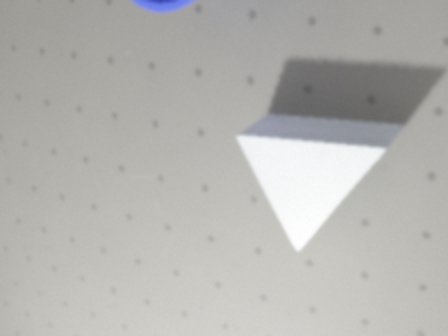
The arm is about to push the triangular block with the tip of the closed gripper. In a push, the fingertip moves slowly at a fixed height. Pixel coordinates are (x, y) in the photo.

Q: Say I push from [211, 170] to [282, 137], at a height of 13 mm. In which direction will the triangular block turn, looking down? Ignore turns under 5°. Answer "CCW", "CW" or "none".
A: CW
